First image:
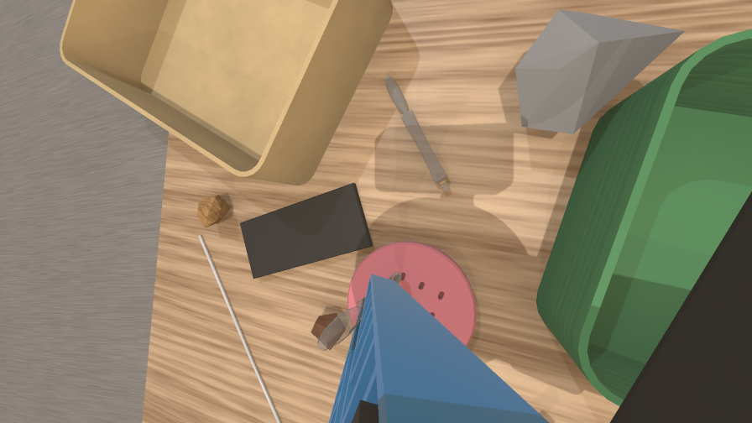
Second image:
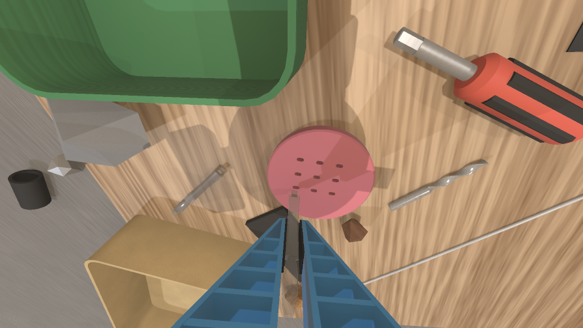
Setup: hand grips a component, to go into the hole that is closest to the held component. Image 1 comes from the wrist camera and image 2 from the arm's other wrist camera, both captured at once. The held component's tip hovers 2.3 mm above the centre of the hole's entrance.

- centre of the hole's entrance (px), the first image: (402, 276)
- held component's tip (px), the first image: (399, 275)
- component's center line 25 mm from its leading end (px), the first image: (382, 291)
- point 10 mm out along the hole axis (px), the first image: (398, 281)
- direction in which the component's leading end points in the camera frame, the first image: [0.39, -0.06, 0.92]
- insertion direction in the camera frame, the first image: [0.29, 0.00, 0.96]
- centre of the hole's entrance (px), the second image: (295, 187)
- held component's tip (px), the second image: (294, 191)
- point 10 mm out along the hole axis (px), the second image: (294, 196)
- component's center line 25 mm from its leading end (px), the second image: (293, 220)
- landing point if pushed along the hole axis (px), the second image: (294, 189)
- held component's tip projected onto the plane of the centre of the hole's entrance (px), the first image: (400, 274)
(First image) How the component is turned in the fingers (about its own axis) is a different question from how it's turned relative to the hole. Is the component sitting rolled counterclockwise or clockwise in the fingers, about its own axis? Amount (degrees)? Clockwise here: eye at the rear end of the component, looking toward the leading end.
Unclear from this view: somewhere between 13° clockwise and 20° counterclockwise. A closer look or another angle would help.
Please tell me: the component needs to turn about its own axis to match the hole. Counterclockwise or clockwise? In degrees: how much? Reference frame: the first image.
Unclear from this view: somewhere between 10° clockwise and 23° counterclockwise. A closer look or another angle would help.
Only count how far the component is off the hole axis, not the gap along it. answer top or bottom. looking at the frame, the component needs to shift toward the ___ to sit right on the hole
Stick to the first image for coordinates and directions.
bottom
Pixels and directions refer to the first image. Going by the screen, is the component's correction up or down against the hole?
The correction is down on the screen.
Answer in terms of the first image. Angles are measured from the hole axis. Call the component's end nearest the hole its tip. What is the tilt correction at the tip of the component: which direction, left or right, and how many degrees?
Left, 6°
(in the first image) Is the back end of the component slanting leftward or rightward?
It slants leftward.
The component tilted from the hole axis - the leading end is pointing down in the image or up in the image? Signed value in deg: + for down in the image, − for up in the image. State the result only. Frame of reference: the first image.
-3
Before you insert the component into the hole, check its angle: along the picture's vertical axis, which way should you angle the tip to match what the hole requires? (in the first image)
Down
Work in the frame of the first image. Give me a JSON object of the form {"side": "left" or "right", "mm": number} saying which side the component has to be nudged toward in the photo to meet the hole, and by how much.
{"side": "right", "mm": 1}
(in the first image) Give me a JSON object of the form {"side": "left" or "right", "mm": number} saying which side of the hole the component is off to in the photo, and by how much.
{"side": "left", "mm": 1}
